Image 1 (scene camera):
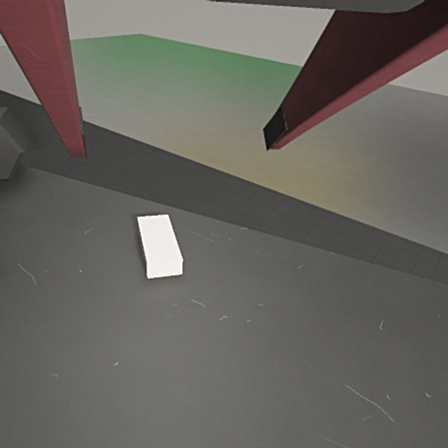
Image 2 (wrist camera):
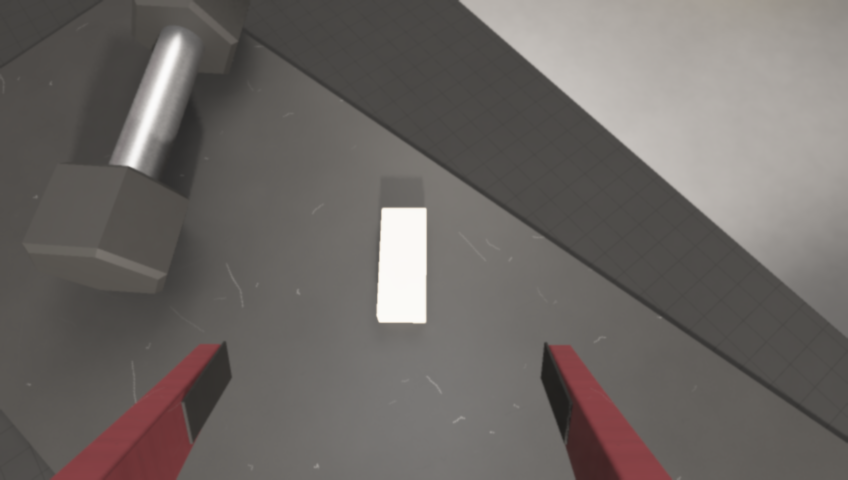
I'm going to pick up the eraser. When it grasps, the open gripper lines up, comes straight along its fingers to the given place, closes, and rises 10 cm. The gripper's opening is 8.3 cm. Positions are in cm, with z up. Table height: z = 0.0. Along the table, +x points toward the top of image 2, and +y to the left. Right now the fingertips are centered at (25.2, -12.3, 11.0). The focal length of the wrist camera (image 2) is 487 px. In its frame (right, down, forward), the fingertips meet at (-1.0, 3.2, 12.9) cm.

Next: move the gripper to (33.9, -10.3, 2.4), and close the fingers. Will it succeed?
No.

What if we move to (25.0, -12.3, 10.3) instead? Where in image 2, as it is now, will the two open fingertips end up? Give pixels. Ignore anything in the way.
(236, 370) and (537, 370)

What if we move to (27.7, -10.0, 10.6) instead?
(172, 275) and (454, 275)
